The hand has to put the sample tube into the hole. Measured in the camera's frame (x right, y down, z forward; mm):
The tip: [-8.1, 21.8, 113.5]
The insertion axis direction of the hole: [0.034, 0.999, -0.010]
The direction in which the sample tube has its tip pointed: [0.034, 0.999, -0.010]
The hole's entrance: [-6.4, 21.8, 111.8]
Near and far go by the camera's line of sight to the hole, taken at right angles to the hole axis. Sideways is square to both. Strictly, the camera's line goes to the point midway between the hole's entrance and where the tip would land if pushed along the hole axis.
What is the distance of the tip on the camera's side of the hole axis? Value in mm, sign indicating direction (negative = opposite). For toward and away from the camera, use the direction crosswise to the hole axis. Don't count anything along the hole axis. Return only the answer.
-2

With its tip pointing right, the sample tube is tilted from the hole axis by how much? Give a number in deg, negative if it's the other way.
0.0

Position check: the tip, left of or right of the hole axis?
left
